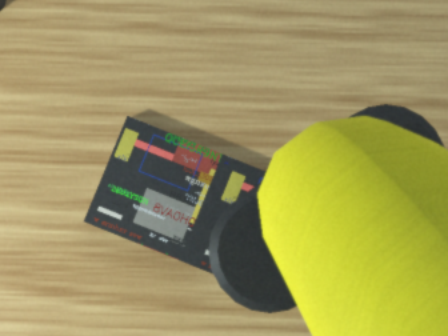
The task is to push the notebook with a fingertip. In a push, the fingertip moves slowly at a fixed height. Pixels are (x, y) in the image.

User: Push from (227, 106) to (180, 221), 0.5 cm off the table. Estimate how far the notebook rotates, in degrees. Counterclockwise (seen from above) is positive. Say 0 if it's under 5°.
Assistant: 0
